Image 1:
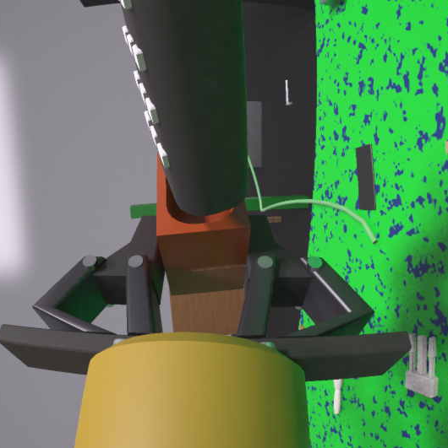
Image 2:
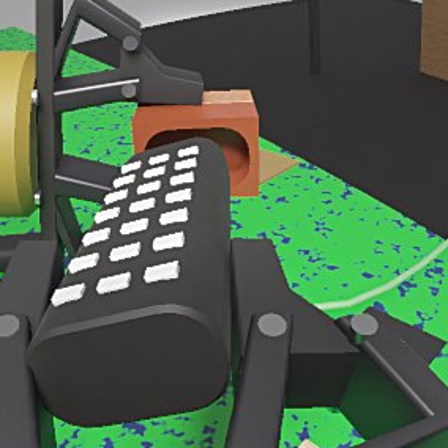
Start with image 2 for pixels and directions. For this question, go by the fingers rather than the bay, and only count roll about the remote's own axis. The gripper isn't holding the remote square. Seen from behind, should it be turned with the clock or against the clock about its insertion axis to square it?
It should be turned with the clock.
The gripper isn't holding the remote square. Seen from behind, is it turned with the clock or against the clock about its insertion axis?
It's turned against the clock.
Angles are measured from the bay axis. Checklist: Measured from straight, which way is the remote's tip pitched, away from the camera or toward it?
The tip is pitched 4° away from the camera.
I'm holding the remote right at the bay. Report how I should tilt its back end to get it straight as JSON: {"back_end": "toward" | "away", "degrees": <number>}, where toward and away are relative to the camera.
{"back_end": "away", "degrees": 4}
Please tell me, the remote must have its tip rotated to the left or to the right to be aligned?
To the left.
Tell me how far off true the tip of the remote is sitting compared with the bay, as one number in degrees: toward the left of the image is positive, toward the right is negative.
-3°
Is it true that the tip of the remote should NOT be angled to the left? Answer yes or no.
no
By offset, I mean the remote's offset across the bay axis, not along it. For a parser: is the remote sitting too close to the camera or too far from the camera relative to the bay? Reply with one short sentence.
It is too far from the camera.
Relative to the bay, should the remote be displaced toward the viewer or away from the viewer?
Toward the viewer
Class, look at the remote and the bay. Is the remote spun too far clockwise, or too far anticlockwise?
anticlockwise
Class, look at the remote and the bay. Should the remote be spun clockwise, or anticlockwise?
clockwise
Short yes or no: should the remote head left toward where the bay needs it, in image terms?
No
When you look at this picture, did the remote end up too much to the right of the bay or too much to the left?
left
